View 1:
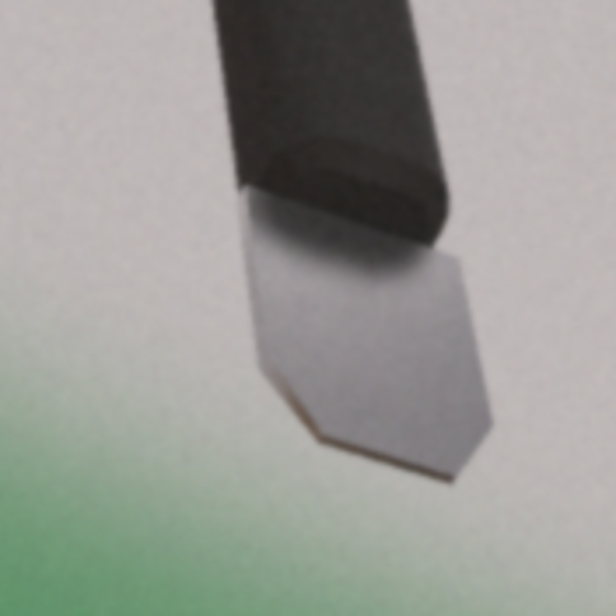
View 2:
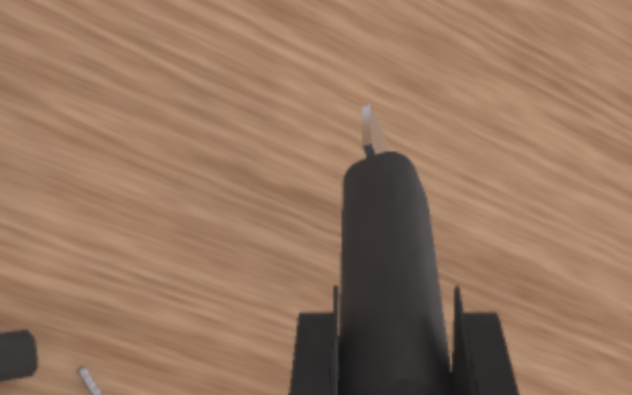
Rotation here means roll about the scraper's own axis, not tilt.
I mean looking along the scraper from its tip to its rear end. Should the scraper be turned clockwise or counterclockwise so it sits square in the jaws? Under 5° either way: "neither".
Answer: counterclockwise
